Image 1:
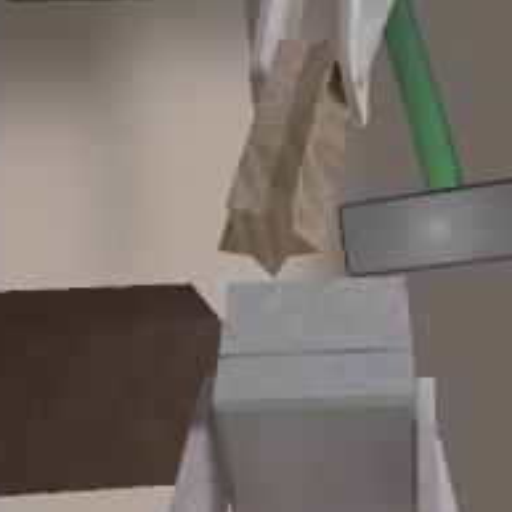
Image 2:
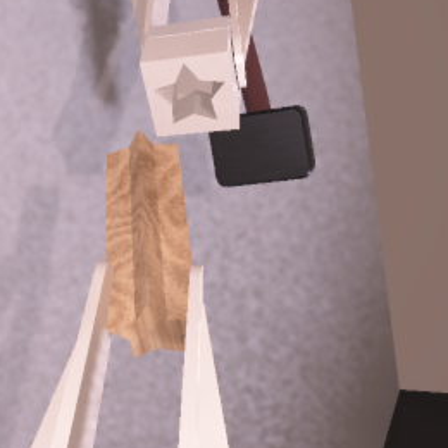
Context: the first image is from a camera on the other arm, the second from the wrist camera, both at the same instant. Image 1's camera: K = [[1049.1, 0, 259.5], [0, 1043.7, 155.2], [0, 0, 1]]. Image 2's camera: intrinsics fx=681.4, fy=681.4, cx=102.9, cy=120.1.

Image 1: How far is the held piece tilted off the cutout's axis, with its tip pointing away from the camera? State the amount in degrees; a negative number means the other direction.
8

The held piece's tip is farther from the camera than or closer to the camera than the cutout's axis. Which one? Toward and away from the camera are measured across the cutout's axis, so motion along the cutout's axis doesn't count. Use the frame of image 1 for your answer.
Farther

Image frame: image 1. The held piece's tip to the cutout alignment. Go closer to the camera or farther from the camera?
Closer

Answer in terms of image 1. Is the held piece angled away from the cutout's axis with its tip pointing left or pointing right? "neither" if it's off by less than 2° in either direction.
Left

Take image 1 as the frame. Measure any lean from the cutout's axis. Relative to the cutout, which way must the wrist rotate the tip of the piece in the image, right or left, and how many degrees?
Right, 7 degrees
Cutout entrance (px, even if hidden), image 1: (322, 349)
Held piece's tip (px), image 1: (266, 238)
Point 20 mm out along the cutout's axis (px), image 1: (322, 266)
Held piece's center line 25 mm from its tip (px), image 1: (290, 149)
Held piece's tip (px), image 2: (143, 157)
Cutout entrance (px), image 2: (190, 96)
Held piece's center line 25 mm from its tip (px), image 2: (148, 230)
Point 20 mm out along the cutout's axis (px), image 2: (184, 135)
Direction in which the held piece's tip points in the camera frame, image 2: [0.00, -0.63, 0.78]
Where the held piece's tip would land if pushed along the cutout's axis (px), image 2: (156, 98)
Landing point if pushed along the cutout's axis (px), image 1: (256, 355)
